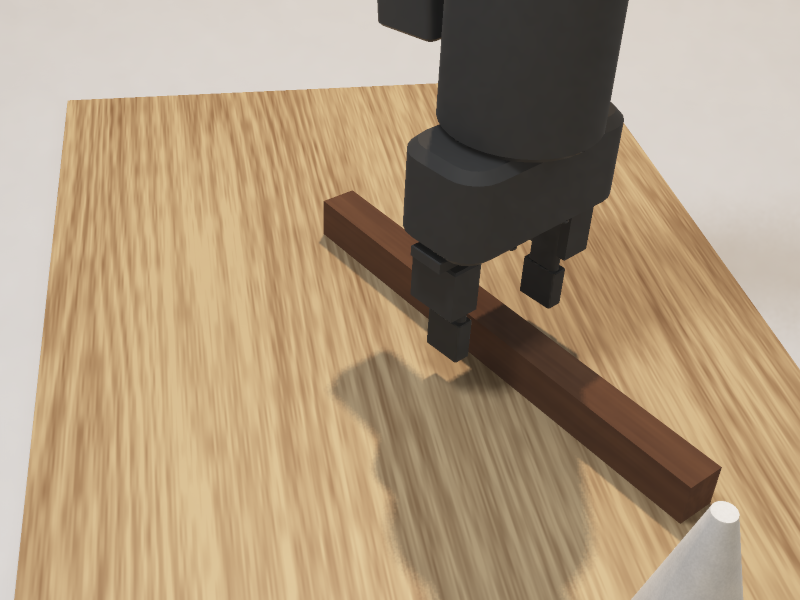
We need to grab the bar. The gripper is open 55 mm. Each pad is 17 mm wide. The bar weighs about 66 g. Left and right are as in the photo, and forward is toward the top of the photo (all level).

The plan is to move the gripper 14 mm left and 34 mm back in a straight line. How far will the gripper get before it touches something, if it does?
About 22 mm
